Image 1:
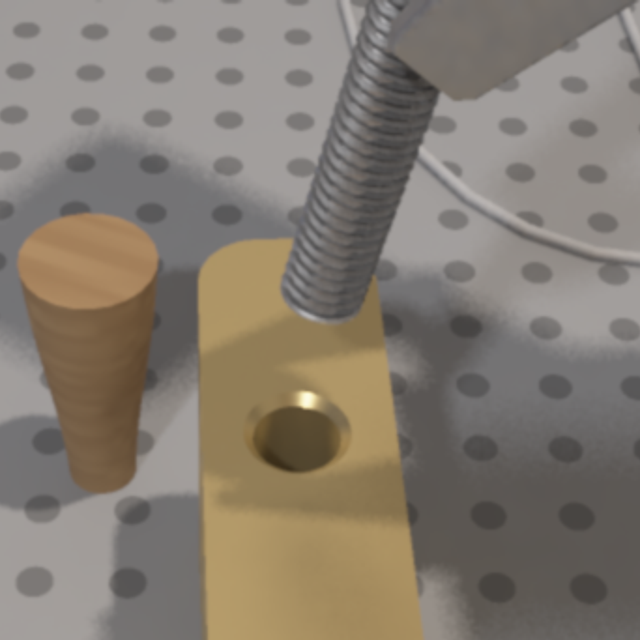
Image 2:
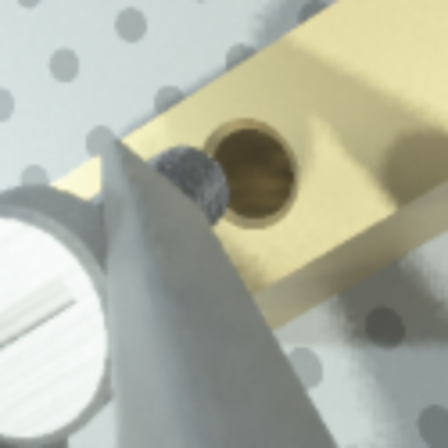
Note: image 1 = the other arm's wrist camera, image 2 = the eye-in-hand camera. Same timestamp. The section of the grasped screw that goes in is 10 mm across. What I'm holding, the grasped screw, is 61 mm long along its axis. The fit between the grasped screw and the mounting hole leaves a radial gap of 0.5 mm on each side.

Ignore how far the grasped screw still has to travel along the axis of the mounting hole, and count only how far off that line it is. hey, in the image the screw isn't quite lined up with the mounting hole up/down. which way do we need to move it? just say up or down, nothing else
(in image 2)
up
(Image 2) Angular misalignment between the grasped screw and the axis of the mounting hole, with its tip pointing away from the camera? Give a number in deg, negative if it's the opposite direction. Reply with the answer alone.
6
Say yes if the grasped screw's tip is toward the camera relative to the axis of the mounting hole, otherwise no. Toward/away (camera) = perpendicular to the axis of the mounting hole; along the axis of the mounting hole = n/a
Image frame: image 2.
Yes
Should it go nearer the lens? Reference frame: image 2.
No
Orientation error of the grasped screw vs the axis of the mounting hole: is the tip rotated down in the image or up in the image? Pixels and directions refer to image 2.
Up
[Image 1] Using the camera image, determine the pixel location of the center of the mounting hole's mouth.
[297, 432]
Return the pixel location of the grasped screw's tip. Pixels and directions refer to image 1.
[320, 296]
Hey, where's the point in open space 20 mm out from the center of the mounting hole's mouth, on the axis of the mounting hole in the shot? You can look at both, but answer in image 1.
[305, 317]
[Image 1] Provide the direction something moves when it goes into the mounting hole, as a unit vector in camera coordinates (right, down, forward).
[-0.04, 0.65, 0.76]
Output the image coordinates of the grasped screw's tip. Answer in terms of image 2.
[187, 187]
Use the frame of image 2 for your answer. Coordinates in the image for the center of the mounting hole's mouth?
[248, 173]
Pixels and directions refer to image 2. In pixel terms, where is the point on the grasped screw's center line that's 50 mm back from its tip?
[48, 294]
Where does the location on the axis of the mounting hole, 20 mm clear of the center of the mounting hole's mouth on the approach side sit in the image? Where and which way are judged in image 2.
[189, 175]
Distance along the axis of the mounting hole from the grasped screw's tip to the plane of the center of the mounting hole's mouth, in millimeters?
23.1 mm
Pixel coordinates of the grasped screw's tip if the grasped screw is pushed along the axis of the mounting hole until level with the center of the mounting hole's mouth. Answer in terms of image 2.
[256, 184]
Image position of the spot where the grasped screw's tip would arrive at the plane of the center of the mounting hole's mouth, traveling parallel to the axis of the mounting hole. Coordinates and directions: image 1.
[310, 430]
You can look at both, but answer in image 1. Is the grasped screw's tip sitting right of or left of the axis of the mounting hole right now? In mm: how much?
Right, 1.6 mm
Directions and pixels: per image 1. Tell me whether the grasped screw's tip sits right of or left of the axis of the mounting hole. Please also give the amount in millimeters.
Right, 1.6 mm
